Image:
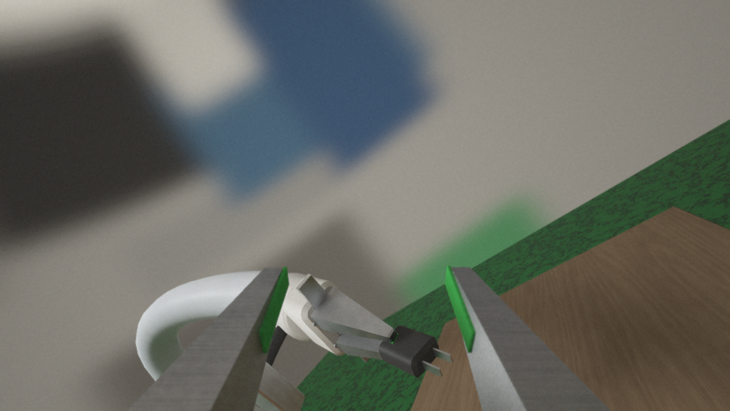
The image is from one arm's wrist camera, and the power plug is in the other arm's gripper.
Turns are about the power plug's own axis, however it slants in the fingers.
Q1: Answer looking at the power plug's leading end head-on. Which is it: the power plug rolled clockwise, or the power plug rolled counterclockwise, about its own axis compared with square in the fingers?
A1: Clockwise
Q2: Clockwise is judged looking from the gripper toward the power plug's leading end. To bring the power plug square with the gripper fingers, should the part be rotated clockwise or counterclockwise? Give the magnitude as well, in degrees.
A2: Clockwise, 16°
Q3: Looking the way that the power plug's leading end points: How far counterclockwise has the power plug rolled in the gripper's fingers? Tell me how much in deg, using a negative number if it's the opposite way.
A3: 16
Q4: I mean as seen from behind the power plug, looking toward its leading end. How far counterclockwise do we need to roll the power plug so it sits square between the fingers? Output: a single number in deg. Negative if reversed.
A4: -16
